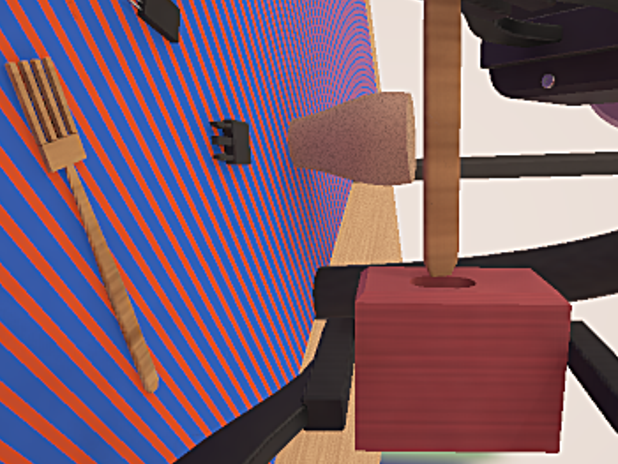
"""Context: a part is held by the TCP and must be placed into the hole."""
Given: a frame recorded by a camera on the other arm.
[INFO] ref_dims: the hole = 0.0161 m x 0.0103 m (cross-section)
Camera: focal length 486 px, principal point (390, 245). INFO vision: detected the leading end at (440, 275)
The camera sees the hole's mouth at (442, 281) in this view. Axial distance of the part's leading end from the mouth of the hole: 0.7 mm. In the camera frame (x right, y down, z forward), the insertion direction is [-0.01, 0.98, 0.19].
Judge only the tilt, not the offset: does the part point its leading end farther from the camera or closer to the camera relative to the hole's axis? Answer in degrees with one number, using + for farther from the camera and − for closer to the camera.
0

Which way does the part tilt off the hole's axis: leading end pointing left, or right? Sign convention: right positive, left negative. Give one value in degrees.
1

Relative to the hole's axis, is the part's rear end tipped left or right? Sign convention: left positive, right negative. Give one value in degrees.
1

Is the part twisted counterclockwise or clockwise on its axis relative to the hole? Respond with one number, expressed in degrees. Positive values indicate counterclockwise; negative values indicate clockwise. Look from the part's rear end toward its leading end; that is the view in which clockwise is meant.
17

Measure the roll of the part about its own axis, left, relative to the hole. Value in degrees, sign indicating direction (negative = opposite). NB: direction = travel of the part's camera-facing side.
-17
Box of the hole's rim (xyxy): [409, 276, 476, 288]
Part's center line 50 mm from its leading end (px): (442, 64)
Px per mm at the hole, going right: 4.2
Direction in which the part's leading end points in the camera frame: [0.01, 0.98, 0.19]
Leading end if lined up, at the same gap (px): (442, 279)
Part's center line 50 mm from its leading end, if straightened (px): (447, 64)
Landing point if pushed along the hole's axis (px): (440, 277)
